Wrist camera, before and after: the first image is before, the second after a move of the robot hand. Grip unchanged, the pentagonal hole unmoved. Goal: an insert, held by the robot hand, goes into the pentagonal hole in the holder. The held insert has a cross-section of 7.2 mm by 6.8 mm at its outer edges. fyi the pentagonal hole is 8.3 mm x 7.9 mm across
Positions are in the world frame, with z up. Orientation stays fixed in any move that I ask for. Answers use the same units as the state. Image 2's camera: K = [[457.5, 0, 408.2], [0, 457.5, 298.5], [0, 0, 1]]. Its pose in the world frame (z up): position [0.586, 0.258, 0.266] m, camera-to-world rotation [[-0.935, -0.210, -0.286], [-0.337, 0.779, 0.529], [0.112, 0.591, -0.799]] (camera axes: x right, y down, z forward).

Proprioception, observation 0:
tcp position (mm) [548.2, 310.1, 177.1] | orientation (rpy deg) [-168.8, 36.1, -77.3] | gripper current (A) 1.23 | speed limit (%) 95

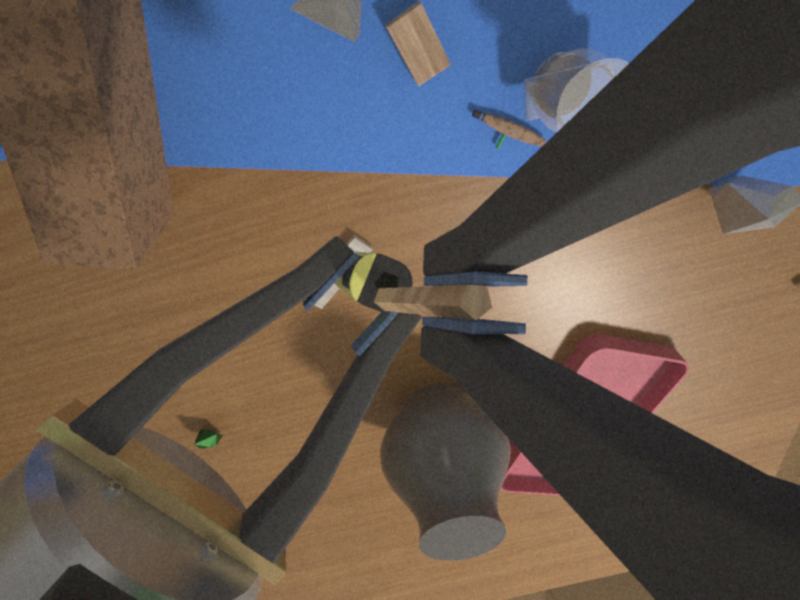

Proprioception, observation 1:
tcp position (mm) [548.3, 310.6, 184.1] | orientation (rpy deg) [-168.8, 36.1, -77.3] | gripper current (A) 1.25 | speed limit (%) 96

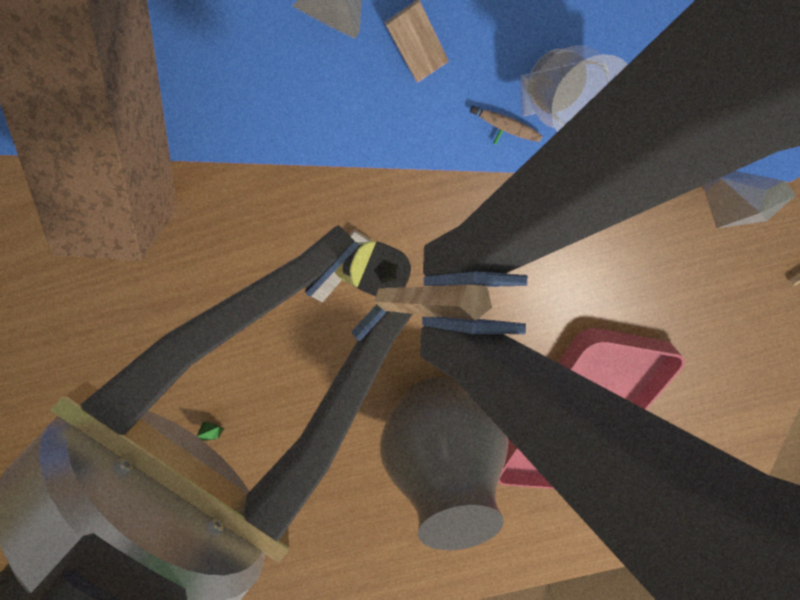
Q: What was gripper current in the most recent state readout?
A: 1.25 A
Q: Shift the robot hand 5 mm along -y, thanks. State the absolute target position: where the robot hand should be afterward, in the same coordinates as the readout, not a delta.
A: [548.3, 305.6, 184.1]
